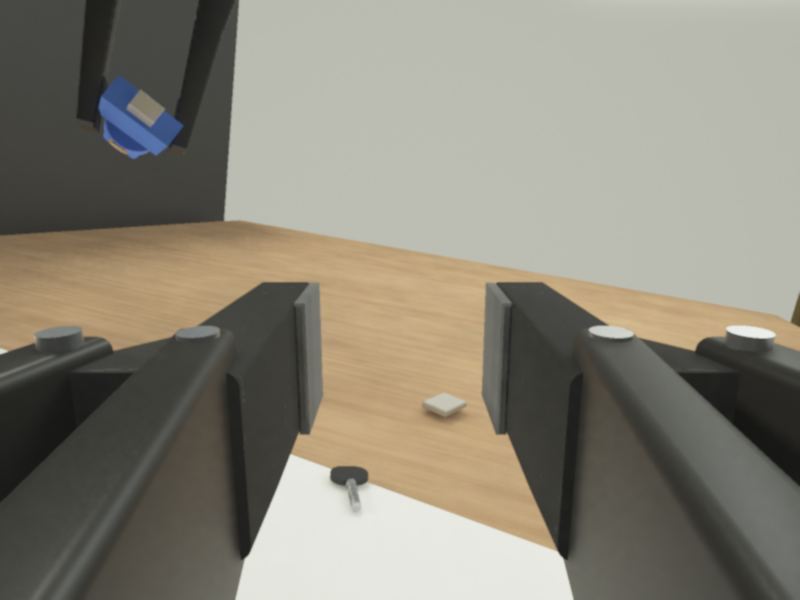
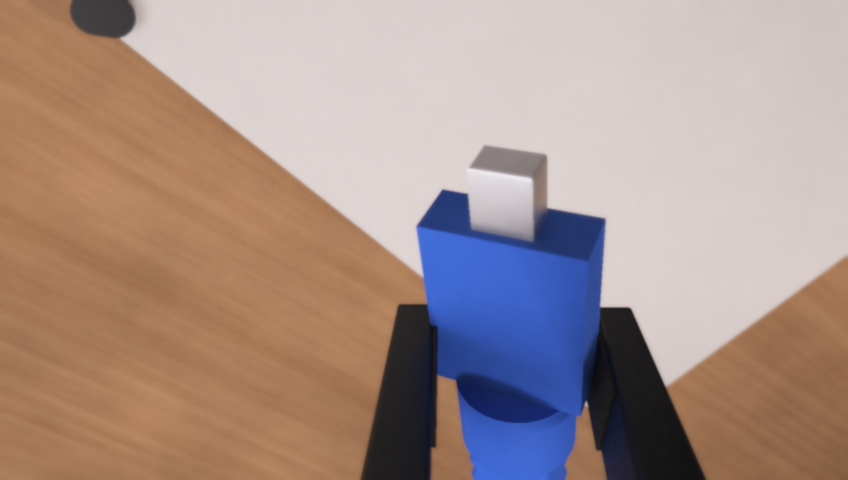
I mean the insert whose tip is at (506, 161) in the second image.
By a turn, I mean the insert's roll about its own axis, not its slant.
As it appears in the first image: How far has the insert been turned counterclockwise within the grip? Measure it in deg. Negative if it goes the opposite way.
-24
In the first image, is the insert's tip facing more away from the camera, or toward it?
toward
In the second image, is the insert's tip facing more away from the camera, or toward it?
toward
